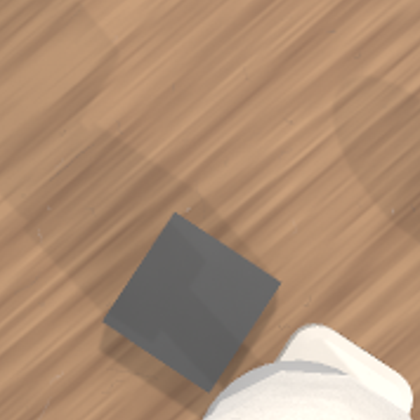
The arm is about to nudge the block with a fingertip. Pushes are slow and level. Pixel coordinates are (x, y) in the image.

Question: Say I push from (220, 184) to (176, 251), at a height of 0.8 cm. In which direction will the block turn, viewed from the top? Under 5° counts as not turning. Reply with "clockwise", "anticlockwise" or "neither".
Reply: anticlockwise

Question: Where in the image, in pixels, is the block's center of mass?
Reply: (192, 300)

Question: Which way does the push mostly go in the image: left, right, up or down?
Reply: down
